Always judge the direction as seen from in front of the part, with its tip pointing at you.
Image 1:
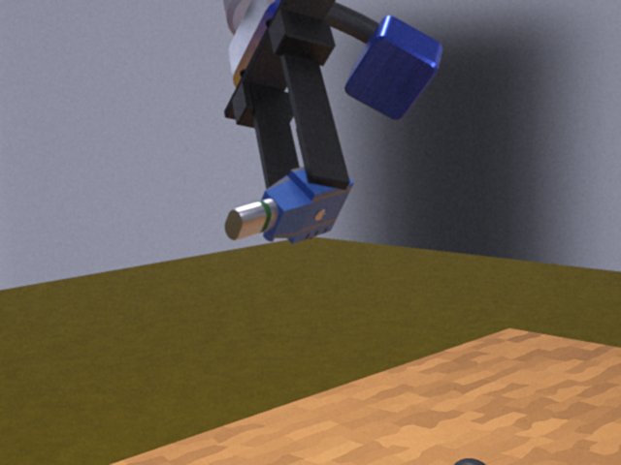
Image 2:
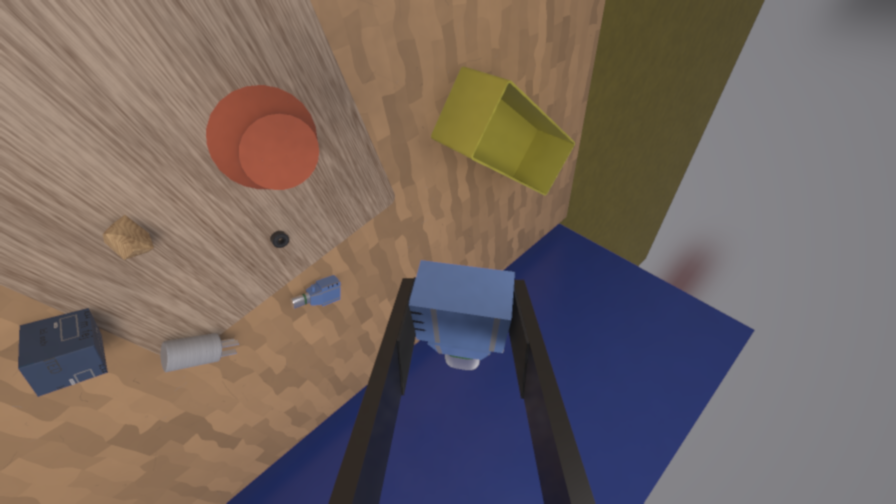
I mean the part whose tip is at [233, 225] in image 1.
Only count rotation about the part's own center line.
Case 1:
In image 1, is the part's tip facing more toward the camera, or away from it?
toward

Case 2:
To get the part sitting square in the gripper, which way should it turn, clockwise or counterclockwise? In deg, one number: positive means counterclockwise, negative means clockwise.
-8
